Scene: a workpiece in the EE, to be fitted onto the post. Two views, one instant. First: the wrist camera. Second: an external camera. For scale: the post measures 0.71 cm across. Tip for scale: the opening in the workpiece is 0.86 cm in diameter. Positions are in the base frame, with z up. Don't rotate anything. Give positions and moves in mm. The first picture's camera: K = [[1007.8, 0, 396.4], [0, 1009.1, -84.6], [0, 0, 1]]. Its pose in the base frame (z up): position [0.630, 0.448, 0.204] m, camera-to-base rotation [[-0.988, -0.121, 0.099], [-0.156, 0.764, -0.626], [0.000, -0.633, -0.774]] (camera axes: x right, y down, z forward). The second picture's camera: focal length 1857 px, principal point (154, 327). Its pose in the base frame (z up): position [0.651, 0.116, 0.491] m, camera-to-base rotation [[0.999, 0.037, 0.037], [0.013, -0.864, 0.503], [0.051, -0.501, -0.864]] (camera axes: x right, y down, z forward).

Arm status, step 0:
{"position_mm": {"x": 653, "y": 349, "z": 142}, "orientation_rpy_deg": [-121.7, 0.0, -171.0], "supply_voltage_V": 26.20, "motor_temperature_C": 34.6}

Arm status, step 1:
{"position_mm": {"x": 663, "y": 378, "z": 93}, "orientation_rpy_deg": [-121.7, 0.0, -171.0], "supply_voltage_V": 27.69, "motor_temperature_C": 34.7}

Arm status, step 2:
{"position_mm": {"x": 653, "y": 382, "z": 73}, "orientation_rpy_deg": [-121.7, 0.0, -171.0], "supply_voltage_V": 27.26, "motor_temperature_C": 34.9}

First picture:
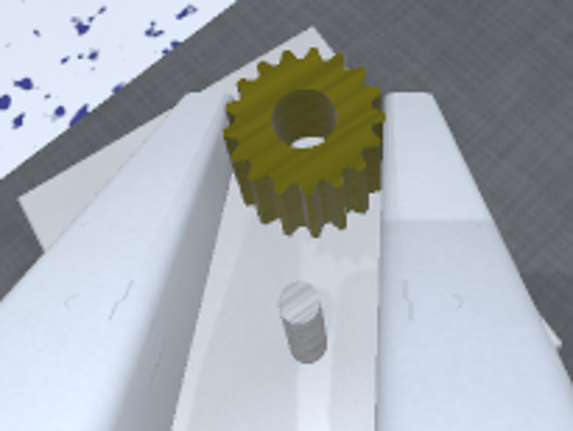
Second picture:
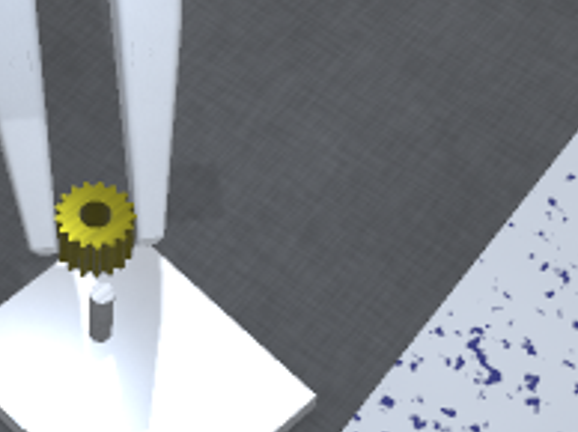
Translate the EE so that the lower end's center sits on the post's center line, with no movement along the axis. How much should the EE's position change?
{"x": 3, "y": 8, "z": 0}
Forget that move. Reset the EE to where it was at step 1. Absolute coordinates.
{"x": 663, "y": 378, "z": 93}
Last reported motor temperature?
34.9 C
